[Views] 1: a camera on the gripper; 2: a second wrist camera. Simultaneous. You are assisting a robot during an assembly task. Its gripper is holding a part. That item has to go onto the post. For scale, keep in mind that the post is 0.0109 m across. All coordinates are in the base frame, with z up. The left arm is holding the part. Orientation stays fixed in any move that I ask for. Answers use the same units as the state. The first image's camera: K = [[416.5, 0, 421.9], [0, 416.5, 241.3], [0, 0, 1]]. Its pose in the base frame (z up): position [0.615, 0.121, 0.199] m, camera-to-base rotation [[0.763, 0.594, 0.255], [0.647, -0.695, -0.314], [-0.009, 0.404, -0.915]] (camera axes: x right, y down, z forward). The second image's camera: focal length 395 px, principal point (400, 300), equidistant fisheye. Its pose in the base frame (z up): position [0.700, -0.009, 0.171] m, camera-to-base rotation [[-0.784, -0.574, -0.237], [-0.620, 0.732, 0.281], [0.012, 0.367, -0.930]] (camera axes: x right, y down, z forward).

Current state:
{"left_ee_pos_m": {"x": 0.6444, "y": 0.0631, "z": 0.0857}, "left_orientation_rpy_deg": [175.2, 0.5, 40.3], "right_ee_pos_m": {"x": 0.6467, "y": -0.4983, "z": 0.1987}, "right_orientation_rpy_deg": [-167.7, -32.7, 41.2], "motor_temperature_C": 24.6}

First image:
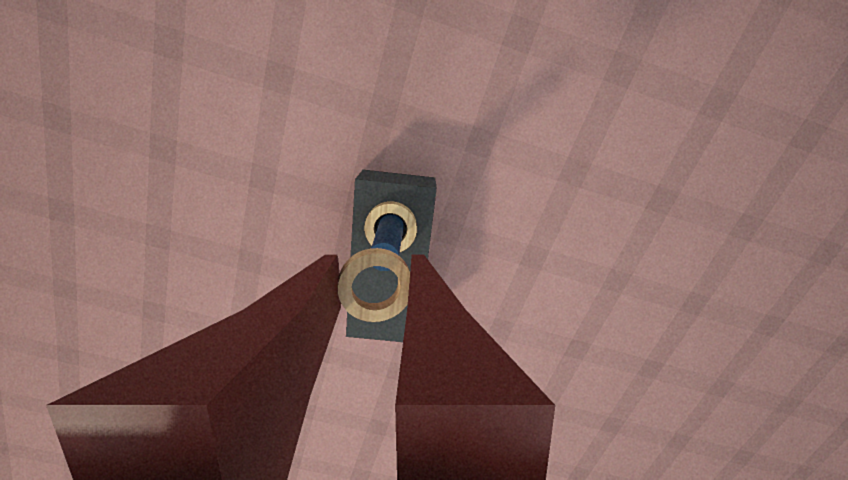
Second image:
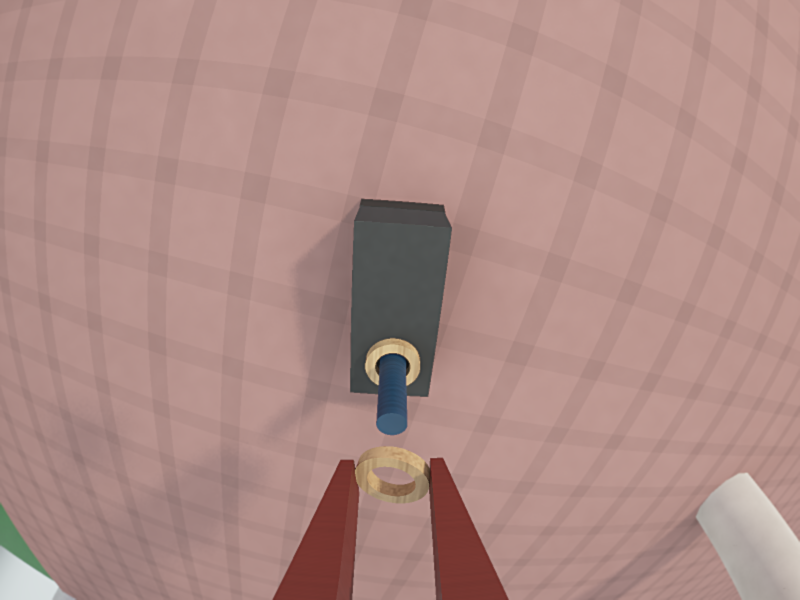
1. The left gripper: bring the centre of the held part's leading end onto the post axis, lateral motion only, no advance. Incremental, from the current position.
{"x": 0.0006, "y": 0.0008, "z": 0.0000}
